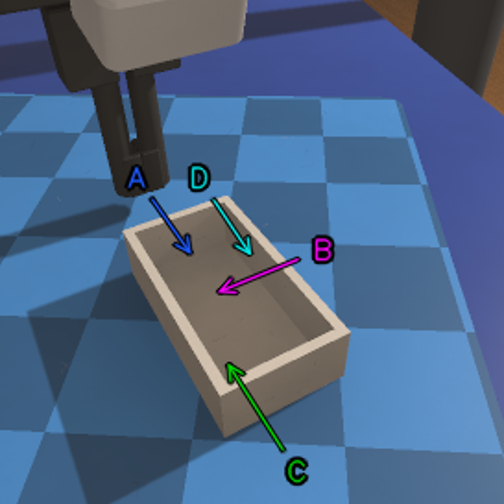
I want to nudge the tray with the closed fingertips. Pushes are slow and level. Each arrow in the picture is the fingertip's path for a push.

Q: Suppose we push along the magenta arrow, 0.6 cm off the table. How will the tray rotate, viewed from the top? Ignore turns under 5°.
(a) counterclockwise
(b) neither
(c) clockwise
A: a
